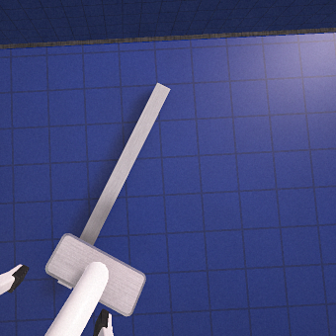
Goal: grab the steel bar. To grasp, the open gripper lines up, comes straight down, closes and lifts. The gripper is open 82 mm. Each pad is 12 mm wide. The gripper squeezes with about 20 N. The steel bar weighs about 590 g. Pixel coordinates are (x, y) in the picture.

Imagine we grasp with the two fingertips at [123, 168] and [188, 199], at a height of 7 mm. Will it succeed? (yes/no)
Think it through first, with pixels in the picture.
Way in: a finger hits the steel bar at [114, 171].
Answer: no
